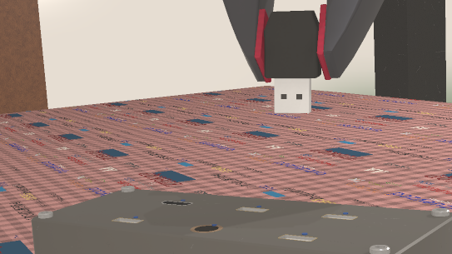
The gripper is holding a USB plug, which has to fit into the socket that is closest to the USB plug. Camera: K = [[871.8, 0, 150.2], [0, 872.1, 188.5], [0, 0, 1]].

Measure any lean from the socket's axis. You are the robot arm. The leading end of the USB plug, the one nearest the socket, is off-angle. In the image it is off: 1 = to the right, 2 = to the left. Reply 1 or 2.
2
